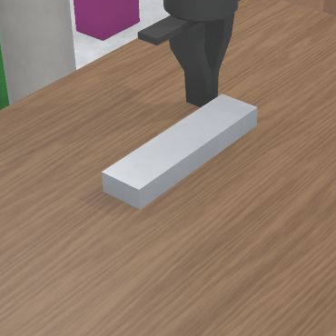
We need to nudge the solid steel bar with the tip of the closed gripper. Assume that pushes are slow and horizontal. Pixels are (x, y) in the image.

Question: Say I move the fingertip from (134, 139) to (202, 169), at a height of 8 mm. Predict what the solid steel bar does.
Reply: It slides, and turns counterclockwise by about 40° (seen from above).
